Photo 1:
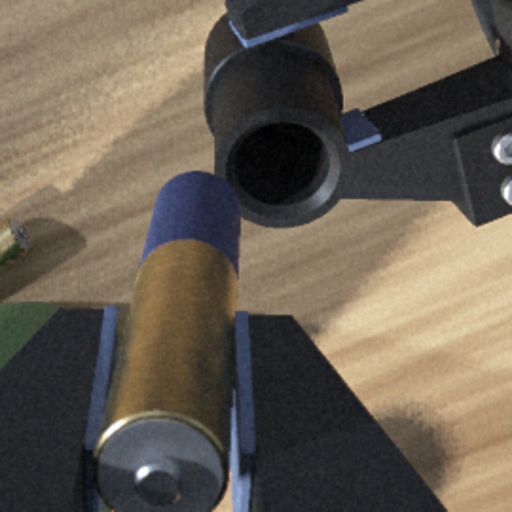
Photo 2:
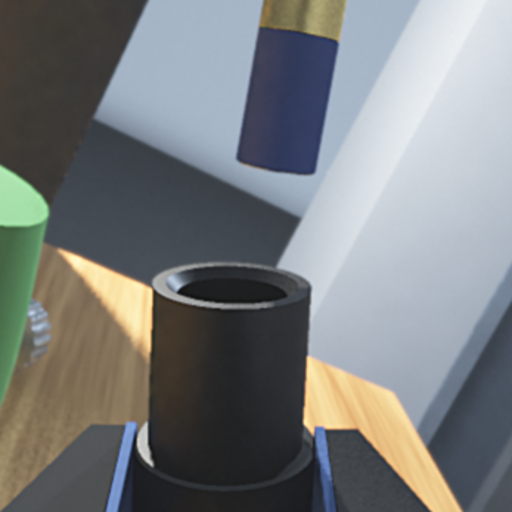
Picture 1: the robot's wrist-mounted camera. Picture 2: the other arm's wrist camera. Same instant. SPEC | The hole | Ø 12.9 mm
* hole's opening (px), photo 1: (282, 169)
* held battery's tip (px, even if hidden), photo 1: (198, 210)
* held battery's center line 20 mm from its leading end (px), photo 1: (185, 301)
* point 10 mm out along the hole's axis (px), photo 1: (288, 211)
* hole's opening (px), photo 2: (232, 283)
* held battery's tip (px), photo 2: (275, 168)
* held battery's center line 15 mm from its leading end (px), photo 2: (295, 52)
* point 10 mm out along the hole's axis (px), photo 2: (236, 198)
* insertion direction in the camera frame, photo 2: [-0.05, 0.99, 0.11]
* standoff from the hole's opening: 12.2 mm
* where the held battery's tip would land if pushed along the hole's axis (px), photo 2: (270, 261)
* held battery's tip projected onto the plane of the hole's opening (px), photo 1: (198, 158)
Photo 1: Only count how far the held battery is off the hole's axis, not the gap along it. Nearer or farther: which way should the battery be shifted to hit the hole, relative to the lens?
Farther
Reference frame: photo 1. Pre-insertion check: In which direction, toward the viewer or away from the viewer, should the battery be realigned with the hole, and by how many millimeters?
Away from the viewer, 2.5 mm
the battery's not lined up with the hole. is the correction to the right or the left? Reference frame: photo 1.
to the right
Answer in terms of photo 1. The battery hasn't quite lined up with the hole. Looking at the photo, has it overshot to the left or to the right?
It has overshot to the left.
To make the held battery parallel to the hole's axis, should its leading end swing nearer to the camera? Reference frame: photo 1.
yes
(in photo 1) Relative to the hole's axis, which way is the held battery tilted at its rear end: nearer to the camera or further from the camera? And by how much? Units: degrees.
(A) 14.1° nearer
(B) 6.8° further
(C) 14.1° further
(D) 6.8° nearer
D
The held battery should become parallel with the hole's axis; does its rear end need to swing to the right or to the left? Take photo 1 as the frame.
right
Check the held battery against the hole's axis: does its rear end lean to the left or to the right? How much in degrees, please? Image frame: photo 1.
2.7° left
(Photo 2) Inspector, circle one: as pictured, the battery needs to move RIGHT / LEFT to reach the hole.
Left
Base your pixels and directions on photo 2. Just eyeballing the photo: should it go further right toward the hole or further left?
It should go further left.
